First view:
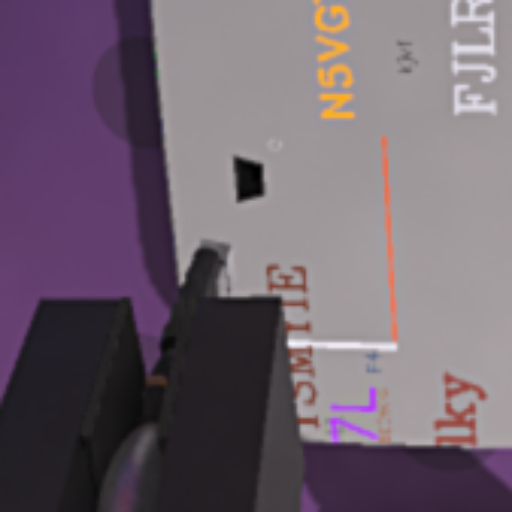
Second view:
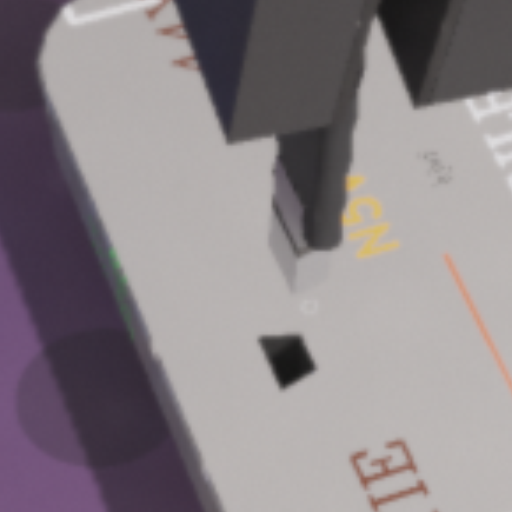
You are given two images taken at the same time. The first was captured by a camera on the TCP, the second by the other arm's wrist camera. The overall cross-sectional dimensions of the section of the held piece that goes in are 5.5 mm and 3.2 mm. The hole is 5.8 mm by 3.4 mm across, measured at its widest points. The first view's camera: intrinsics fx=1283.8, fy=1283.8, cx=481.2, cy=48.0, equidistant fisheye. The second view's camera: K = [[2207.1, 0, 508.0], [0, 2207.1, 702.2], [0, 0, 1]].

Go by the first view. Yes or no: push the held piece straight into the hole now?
No. Swing the held piece's tail end 7 degrees left, pivoting on its tip. Shift the held piece 3 mm toward the top of the picture. Then push it straight in.
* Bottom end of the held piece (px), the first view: (219, 260)
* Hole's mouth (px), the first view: (249, 179)
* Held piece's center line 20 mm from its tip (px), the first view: (189, 345)
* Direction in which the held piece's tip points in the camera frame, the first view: [-0.05, -0.25, 0.97]
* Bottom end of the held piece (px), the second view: (299, 267)
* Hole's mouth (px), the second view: (288, 357)
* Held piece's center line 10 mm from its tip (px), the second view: (310, 177)
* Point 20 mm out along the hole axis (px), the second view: (276, 200)
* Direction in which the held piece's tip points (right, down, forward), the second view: [-0.16, 0.50, 0.85]
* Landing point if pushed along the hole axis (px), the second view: (307, 388)
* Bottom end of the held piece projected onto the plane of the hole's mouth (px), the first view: (254, 207)
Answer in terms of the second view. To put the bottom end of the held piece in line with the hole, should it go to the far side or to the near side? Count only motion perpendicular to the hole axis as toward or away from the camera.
Far side
